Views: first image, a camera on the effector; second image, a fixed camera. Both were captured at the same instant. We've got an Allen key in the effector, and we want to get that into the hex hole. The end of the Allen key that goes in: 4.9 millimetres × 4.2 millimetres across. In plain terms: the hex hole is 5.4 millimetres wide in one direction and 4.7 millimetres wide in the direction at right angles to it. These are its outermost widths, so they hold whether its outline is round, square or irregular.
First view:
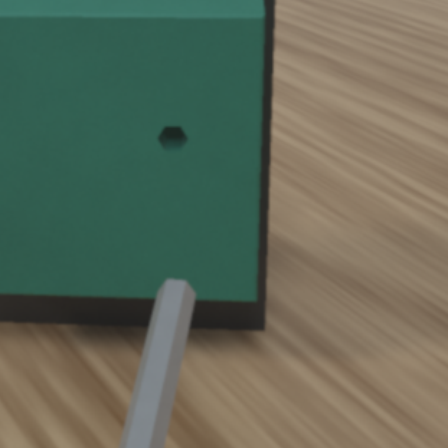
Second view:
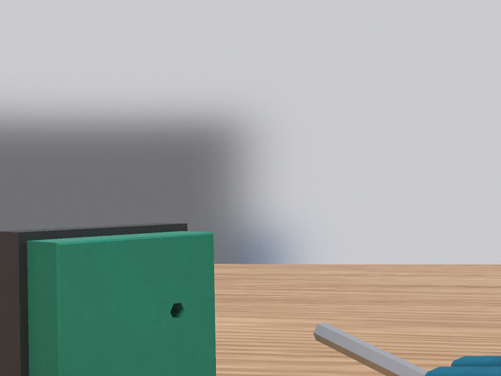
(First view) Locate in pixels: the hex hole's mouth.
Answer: (172, 138)
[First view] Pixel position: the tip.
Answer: (177, 290)
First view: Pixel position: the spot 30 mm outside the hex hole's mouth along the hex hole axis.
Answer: (162, 215)
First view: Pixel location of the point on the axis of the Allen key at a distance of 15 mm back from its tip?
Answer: (157, 377)
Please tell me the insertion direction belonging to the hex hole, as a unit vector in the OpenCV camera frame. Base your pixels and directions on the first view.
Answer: [0.09, -0.35, 0.93]
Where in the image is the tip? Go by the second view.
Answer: (319, 330)
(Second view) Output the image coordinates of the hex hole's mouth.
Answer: (177, 311)
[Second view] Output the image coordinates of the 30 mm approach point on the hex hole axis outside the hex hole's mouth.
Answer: (249, 322)
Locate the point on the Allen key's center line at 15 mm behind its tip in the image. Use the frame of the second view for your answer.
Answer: (364, 352)
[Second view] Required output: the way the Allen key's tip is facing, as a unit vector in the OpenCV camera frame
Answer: [-0.61, -0.18, 0.77]
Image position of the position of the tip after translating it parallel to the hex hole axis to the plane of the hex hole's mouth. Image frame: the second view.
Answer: (186, 310)
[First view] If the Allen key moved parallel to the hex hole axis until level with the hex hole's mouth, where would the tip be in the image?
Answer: (191, 139)
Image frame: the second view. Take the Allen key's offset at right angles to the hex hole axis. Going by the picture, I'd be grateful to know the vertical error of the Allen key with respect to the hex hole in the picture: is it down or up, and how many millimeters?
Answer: Up, 0.7 mm
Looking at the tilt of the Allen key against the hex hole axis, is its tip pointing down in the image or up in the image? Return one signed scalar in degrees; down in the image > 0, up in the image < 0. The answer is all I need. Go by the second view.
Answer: -13
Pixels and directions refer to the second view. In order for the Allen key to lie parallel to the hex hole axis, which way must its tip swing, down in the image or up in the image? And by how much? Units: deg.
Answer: 13° down
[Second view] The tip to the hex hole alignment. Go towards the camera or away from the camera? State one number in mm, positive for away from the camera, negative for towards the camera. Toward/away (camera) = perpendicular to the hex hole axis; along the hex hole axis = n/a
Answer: -3.2
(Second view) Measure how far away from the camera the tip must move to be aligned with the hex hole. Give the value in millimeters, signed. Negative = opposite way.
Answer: -3.2
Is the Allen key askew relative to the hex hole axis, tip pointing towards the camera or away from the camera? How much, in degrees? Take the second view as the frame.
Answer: 3° away
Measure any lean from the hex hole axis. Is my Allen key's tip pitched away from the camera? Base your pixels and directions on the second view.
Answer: Yes.
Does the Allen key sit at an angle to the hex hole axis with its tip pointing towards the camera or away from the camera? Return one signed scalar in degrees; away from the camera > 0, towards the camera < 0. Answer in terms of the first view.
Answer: -12
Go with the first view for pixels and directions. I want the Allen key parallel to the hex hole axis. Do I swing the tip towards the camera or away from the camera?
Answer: away
